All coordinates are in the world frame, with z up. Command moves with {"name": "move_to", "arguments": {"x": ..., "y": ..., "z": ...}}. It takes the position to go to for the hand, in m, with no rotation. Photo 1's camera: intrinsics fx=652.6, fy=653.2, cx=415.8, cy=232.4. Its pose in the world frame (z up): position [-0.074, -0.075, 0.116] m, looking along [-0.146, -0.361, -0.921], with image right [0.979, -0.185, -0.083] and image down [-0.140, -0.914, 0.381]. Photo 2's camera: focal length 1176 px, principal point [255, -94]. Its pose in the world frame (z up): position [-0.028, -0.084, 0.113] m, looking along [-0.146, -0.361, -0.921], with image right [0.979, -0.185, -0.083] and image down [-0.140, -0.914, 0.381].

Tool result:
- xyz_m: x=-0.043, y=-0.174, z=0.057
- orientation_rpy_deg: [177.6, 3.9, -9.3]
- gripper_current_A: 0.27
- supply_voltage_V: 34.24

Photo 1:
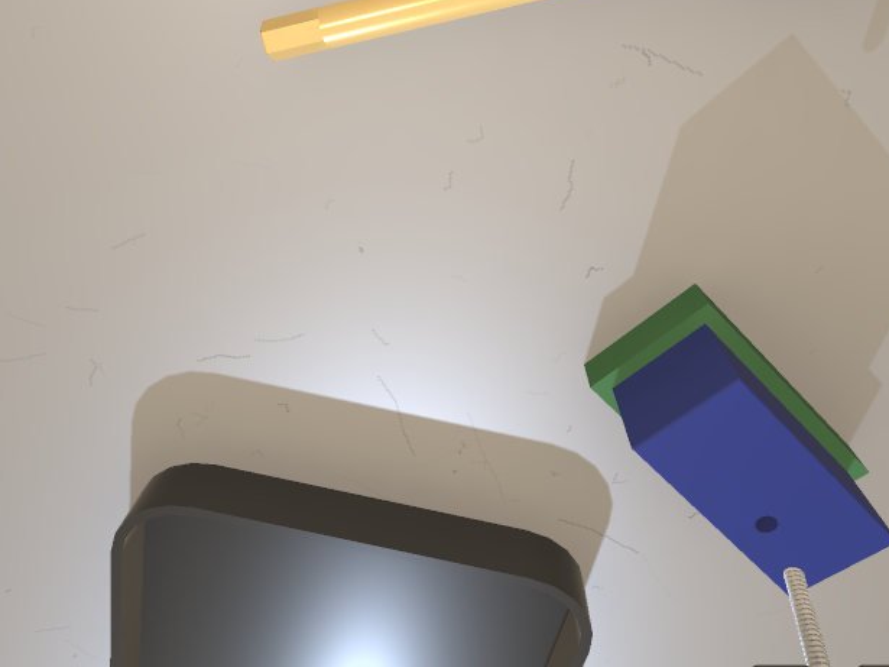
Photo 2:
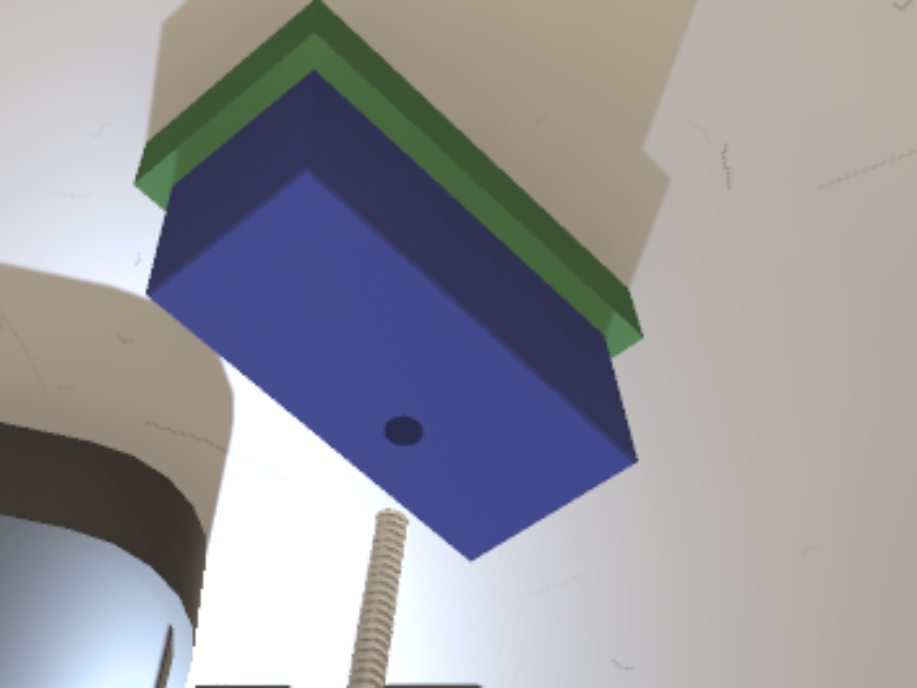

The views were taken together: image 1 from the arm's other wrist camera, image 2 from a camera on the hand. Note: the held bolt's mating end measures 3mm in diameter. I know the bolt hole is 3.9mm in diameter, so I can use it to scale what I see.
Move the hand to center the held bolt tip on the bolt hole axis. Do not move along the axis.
{"name": "move_to", "arguments": {"x": -0.042, "y": -0.177, "z": 0.057}}
